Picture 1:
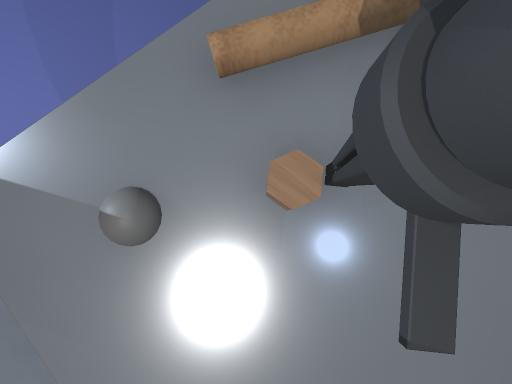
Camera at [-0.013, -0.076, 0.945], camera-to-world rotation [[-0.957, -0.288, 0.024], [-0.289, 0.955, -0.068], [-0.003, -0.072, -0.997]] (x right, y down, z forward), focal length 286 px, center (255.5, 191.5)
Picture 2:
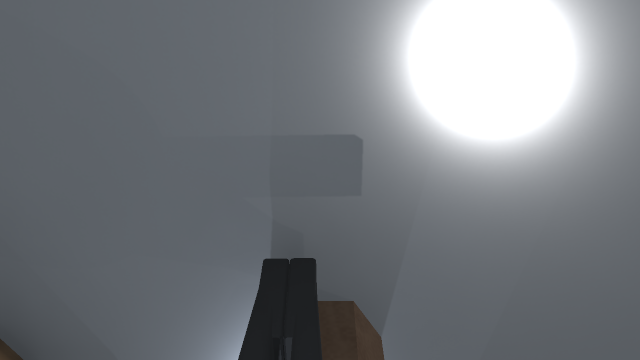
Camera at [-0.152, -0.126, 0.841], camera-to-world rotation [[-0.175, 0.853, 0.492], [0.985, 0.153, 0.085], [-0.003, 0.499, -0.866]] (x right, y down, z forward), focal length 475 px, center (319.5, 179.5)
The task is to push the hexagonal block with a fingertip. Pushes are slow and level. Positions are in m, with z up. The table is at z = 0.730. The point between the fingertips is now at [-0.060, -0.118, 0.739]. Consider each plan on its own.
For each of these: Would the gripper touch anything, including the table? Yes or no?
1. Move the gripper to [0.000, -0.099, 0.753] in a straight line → Yes
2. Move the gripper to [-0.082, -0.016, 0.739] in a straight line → No
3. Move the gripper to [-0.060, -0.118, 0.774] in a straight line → No
